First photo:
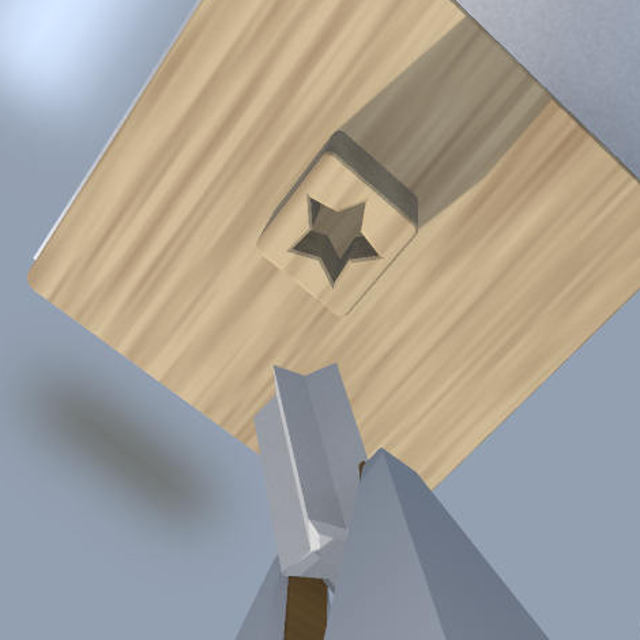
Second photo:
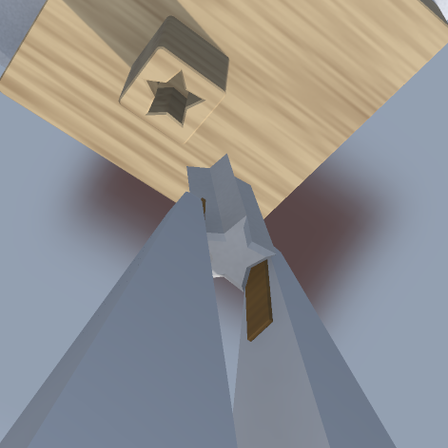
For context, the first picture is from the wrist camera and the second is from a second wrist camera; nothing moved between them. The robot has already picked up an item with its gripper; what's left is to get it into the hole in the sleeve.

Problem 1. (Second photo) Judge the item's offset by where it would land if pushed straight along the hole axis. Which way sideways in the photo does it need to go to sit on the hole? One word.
left

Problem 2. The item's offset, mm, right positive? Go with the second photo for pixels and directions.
11.8 mm

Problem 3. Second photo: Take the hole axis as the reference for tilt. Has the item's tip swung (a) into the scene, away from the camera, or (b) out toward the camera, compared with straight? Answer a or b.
a

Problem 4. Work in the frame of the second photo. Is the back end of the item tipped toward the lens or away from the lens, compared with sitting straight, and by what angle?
Toward the lens, 16°

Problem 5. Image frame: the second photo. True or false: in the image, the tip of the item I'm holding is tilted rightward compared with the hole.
False

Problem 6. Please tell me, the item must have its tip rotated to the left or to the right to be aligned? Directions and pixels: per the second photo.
To the right.
